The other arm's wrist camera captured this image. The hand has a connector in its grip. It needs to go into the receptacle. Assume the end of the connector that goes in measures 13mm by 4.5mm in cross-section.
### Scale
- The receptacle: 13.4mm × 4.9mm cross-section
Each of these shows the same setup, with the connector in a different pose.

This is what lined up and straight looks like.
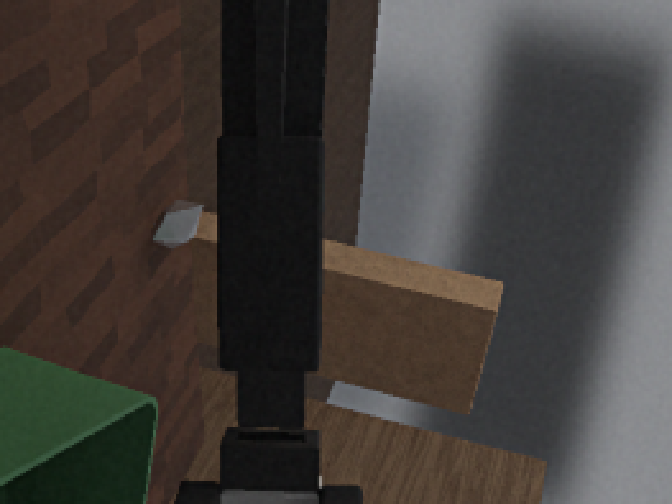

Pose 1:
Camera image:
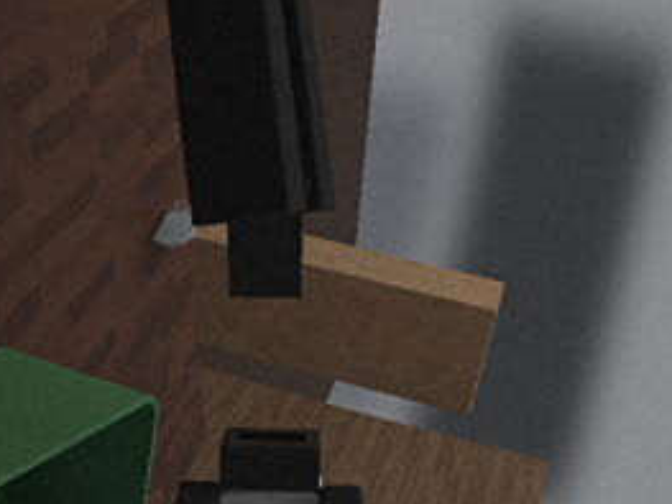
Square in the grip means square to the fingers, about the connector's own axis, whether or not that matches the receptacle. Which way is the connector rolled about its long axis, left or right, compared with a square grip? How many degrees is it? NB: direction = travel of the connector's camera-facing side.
right, 17°
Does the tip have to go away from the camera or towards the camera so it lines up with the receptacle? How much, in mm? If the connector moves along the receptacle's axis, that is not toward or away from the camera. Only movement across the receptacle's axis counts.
away, 7.3 mm
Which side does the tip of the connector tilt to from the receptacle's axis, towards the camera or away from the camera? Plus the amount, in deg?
away, 3°
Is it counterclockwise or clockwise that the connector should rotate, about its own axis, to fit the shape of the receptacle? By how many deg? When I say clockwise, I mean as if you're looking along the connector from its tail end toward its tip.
counterclockwise, 1°
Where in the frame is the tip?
(266, 295)

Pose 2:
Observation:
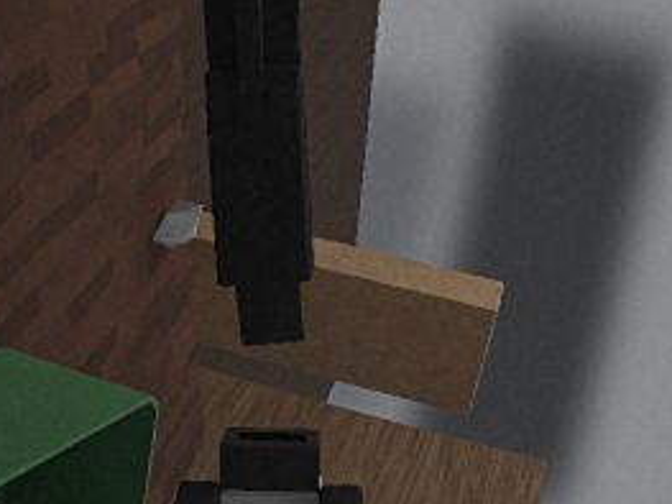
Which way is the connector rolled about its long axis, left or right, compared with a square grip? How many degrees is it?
0°
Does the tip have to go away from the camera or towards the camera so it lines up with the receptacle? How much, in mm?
towards, 13.1 mm
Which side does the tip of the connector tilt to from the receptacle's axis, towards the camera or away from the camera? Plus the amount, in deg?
towards, 1°
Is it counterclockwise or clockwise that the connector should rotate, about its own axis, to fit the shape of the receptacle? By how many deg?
0°
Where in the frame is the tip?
(274, 342)

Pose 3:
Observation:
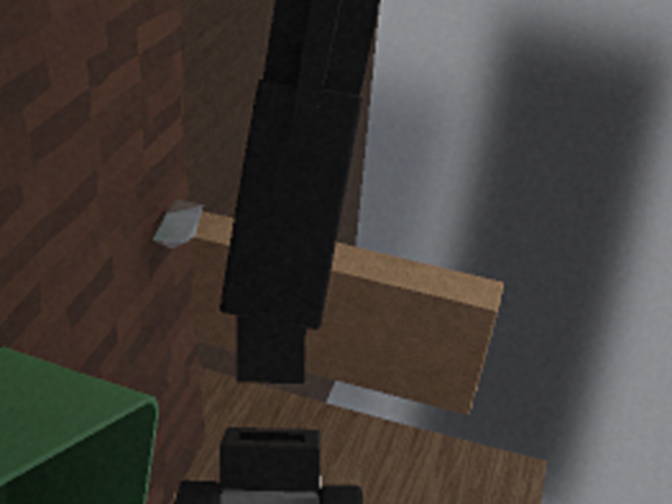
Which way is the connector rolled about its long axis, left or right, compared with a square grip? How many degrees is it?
0°
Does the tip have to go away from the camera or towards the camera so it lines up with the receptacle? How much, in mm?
0.0 mm
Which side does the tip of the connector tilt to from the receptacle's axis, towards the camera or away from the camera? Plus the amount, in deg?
0°
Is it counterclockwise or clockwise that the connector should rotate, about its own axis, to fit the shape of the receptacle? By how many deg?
0°
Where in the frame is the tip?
(271, 380)
